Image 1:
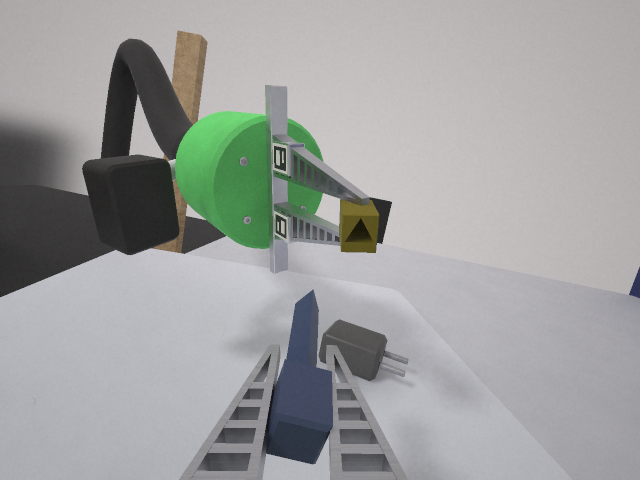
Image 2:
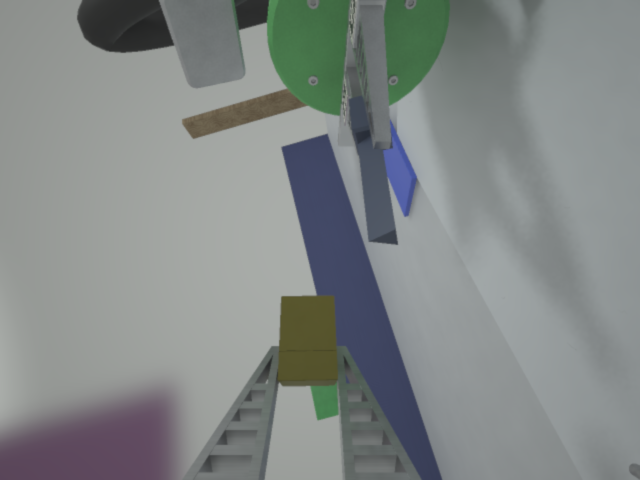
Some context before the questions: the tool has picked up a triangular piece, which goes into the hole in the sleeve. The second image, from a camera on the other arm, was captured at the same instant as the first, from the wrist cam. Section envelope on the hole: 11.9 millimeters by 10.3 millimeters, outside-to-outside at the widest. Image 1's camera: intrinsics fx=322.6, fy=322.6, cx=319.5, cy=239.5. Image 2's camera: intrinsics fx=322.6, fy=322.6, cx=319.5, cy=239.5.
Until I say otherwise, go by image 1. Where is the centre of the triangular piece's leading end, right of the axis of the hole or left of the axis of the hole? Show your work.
Leading end at [309, 300], hole at [359, 234]
Gap along the axis ≈ 12.5 mm
Pushed straight in, it lands at [310, 285]
Its miss has a component of 51.7 px left
Scale that way ≈ 2.42 px/mm
Offset = 51.7 / 2.42 = 21.4 mm
Answer: Left

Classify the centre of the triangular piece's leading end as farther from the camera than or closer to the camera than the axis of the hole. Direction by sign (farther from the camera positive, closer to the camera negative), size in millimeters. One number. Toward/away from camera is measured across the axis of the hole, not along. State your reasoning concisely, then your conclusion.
Image 1: leading end at [309, 300], hole at [359, 234]
Image 2: leading end at [387, 238], hole at [308, 302]
Let g be the gap along the axis, d the offset away from image 1's camera, and s the offset to the right in image 1
s ≈ -21.3 mm
In image 1 it looks 19.9 mm out along the axis: 0.37 g + 0.91 d + 0.21 s = 19.9
In image 2 it looks 18.2 mm out along the axis: 0.95 g - 0.02 d - 0.32 s = 18.2
Solving: g = 12.4 mm, d = 21.7 mm
Answer: 21.7

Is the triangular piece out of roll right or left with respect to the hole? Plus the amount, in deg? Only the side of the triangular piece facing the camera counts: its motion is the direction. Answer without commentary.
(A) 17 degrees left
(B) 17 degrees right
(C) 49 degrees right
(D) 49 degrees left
B

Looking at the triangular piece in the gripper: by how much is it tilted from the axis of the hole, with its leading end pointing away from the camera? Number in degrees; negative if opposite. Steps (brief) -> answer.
If it were straight, the triangular piece would be seen about 32° from end-on
It's seen about 32° from end-on
Its rear end leans 32 - 32 = 0°
Answer: 0

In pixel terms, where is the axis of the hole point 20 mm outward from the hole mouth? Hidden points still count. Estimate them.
[365, 255]

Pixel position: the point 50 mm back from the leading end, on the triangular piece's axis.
[299, 411]

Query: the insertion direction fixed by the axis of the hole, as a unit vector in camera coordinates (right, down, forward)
[0.02, -0.37, 0.93]

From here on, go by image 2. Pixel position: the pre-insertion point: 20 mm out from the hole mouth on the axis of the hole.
[307, 248]

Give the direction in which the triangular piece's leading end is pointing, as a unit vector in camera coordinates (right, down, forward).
[0.02, 0.87, -0.50]

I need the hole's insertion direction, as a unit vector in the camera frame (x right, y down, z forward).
[0.02, 0.87, -0.50]

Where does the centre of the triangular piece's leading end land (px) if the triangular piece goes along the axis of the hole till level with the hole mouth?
[393, 278]
